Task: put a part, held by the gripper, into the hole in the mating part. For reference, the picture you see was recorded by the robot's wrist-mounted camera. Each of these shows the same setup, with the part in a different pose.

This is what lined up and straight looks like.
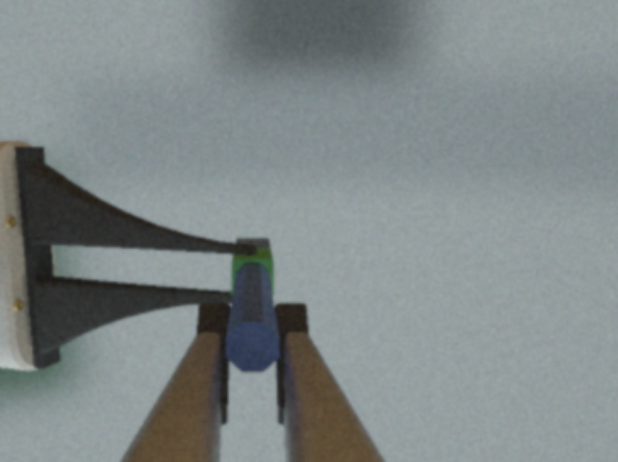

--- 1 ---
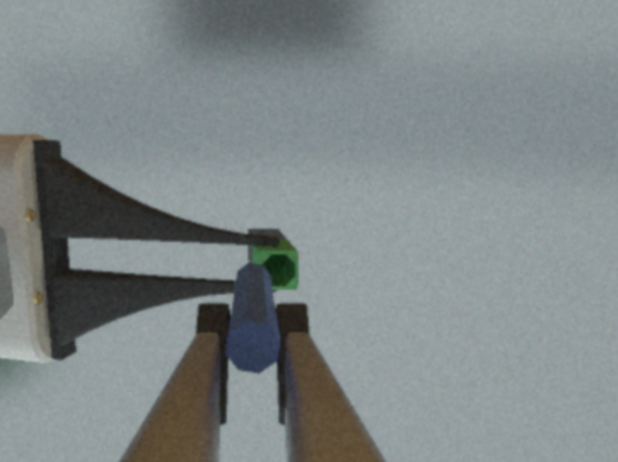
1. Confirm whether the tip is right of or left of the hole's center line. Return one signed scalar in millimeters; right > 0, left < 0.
-10.2

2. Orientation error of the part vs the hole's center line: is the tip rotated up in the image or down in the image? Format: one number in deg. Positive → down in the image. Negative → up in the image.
1

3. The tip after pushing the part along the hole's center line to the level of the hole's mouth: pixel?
(250, 274)

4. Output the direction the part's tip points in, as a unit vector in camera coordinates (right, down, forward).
[0.00, -0.24, 0.97]
